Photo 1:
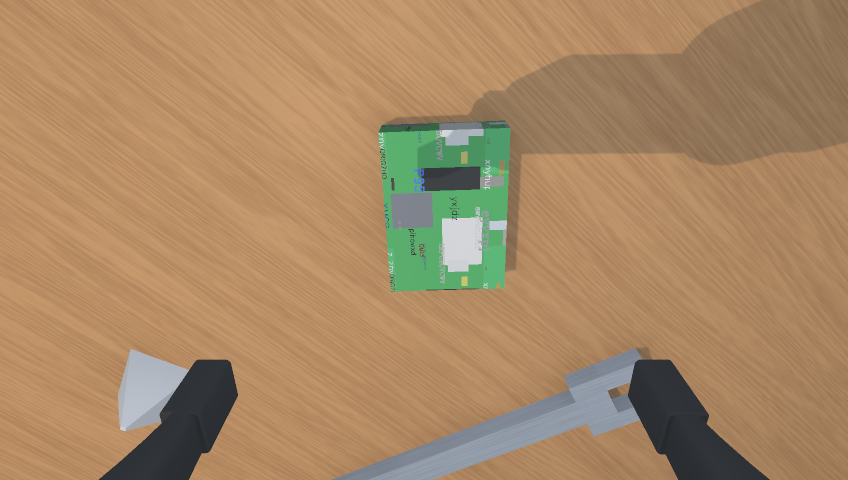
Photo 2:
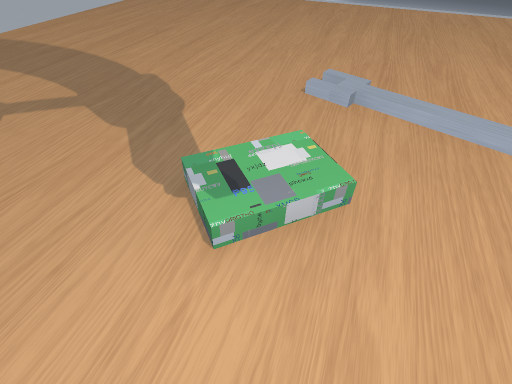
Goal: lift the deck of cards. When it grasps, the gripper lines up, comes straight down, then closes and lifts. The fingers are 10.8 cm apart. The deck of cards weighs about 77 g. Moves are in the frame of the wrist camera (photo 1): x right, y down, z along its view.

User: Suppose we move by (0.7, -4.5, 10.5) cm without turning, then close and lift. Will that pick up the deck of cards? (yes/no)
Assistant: no

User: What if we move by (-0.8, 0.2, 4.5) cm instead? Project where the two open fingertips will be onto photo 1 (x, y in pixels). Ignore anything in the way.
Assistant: (260, 349) and (554, 349)

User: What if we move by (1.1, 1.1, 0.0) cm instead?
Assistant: (274, 419) and (670, 419)
